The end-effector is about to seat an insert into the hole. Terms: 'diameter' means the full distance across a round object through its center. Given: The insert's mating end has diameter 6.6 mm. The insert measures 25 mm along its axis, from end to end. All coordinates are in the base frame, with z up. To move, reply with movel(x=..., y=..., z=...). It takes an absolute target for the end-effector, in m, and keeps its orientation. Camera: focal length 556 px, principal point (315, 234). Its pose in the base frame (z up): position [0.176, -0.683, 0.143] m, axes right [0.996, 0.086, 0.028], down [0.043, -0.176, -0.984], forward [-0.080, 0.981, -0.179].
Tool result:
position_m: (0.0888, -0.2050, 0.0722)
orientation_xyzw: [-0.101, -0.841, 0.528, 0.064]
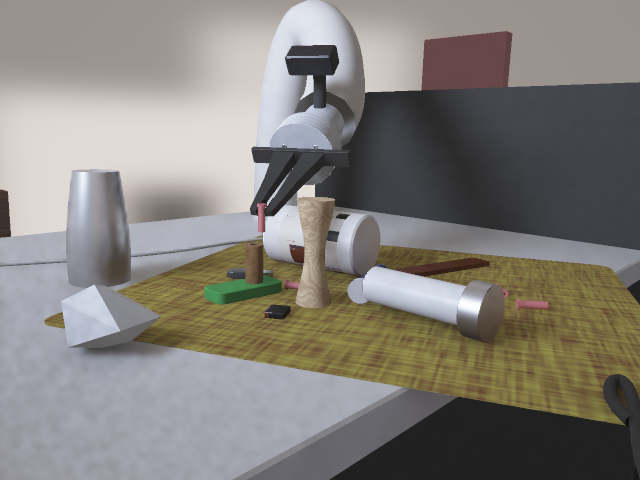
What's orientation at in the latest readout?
[-0.101, -0.841, 0.528, 0.064]
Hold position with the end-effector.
movel(x=0.0888, y=-0.2050, z=0.0722)
